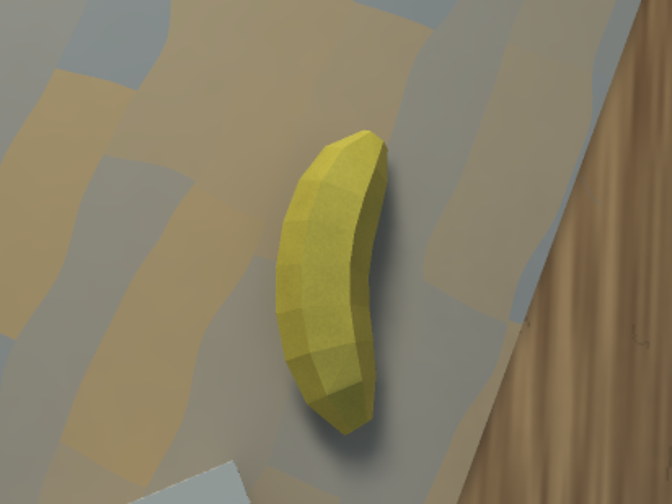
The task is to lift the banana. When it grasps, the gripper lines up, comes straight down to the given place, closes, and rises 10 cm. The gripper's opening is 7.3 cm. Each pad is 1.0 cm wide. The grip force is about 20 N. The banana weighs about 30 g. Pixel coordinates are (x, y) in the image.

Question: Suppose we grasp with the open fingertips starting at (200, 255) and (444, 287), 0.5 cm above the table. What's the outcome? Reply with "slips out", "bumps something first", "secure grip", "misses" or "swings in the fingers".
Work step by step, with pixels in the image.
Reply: Way in: clear.
The fingers overlap it by 1.9 cm from their tips.
Width at the pads: 2.7 cm
Once gripped, the pads press on it head-on.
Weight: about 30 g
Center of mass: (332, 272), 0.3 cm horizontally from the middle of where it's gripped
The pads can hold that.
Answer: secure grip
